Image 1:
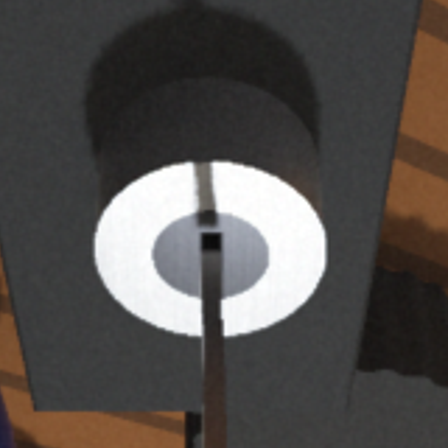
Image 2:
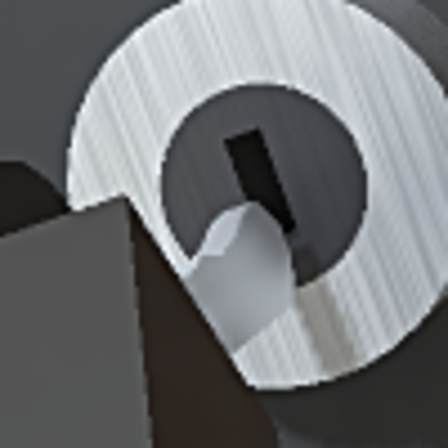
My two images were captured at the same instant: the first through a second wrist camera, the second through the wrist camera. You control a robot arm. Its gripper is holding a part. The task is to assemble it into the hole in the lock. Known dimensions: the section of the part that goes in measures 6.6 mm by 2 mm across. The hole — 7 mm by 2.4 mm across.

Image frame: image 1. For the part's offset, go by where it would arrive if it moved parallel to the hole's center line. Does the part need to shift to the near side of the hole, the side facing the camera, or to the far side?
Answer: far
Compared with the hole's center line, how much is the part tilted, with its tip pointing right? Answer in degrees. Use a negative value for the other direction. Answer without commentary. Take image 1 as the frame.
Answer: 0
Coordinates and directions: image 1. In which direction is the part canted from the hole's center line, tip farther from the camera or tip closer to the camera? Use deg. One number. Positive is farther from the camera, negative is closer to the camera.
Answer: 0
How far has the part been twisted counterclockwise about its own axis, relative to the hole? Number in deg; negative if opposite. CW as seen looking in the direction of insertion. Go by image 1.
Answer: -1
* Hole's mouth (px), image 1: (211, 257)
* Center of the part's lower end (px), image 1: (210, 257)
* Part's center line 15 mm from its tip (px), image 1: (212, 372)
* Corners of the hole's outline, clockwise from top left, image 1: (199, 231), (223, 232), (222, 281), (200, 281)
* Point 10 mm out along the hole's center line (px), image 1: (212, 329)
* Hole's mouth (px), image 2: (262, 188)
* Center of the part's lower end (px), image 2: (270, 247)
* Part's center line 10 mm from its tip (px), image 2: (227, 278)
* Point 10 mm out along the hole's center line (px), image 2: (219, 213)
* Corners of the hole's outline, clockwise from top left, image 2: (223, 140), (260, 126), (301, 237), (264, 249)
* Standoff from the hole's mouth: 0.003 m
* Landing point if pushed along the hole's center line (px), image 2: (283, 238)
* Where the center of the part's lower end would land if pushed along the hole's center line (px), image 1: (209, 233)
